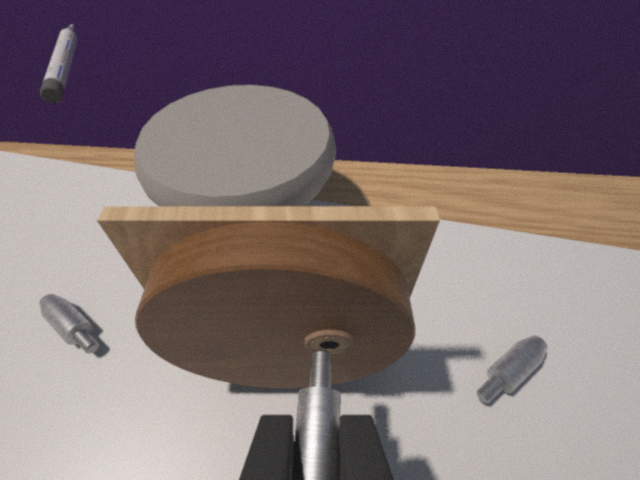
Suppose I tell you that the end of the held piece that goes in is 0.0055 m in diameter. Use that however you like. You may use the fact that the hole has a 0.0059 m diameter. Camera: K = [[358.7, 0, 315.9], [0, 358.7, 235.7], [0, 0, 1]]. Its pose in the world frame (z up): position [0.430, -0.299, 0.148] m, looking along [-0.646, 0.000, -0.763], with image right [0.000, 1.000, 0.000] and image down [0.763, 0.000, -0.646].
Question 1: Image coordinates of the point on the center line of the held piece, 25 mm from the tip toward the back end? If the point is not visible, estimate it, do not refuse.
(316, 456)
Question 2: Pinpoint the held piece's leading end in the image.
(321, 352)
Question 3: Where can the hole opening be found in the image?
(329, 345)
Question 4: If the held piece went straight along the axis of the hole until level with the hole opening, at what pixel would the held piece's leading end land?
(321, 342)
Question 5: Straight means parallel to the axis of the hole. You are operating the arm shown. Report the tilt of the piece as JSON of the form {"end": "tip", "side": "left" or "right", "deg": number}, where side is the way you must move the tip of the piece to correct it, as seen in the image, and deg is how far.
{"end": "tip", "side": "left", "deg": 4}
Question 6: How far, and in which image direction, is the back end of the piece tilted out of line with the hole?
4° to the left
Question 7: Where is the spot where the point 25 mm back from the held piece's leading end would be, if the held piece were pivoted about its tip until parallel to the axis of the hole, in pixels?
(322, 456)
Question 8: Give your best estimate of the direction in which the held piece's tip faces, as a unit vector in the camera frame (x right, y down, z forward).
[0.06, -0.77, 0.64]
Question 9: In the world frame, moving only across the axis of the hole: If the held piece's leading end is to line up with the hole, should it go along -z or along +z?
-z
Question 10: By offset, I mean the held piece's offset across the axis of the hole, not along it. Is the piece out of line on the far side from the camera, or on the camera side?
On the camera side, 1.6 mm.
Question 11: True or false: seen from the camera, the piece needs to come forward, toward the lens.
False
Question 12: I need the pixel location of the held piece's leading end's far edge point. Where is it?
(322, 355)
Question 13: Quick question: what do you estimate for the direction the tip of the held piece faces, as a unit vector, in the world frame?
[-1.00, 0.06, 0.01]
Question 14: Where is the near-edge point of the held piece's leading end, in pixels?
(321, 349)
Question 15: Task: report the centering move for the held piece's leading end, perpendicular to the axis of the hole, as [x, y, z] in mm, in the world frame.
[0.0, 2.2, -1.5]
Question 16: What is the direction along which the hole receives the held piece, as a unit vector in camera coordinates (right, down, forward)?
[0.00, -0.76, 0.65]
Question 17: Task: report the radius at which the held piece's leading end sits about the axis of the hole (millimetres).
2.7 mm
